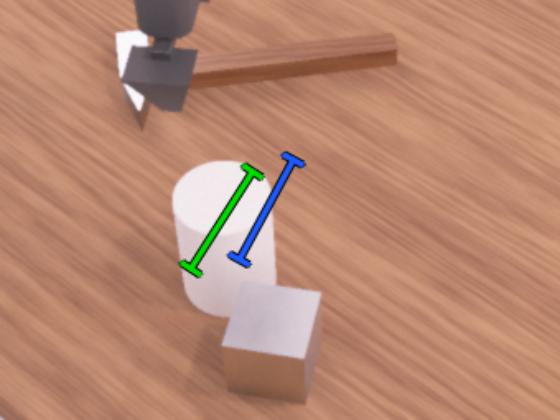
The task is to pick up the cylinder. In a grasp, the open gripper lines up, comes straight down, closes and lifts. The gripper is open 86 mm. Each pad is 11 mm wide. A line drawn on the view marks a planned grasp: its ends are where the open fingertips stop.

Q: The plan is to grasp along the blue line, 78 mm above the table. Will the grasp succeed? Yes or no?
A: No
